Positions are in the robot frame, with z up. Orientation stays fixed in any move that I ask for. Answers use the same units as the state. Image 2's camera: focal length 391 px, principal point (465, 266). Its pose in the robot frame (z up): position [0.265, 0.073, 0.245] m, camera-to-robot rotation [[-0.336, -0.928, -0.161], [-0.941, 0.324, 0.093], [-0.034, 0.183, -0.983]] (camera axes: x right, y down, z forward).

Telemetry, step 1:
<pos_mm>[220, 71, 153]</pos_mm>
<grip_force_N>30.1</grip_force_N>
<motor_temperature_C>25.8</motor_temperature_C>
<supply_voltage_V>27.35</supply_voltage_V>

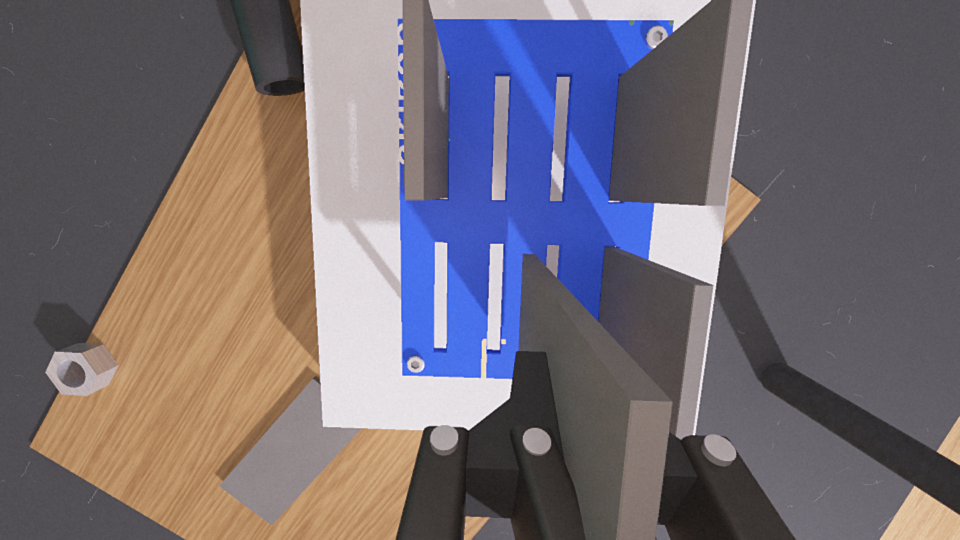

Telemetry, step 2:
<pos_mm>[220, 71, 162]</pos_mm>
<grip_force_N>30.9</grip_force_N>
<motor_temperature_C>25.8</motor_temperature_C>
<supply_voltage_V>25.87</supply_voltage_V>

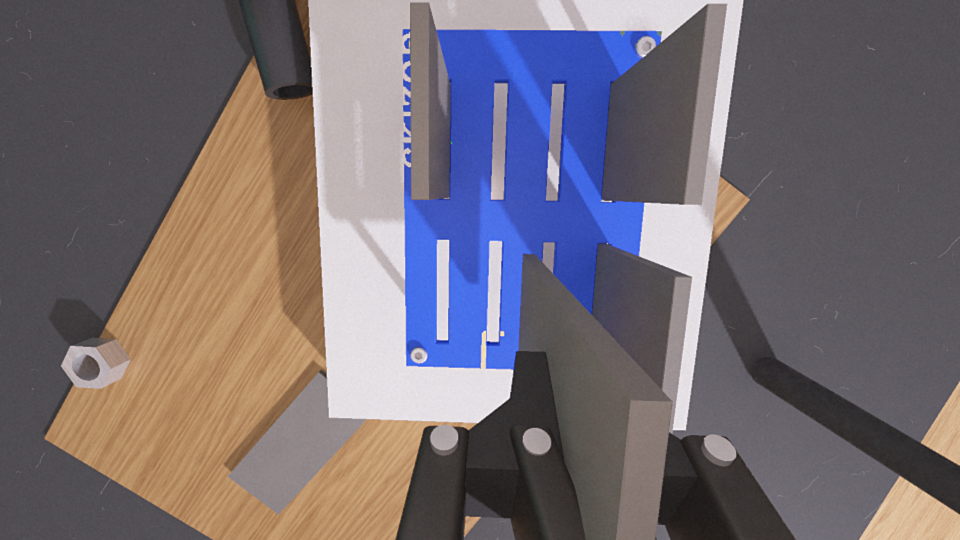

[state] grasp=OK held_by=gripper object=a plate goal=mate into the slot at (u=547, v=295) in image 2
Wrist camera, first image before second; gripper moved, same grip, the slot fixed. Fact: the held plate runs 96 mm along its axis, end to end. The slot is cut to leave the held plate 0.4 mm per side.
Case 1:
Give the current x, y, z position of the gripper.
[220, 71, 162]
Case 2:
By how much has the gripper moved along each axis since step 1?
[0, 0, 9]
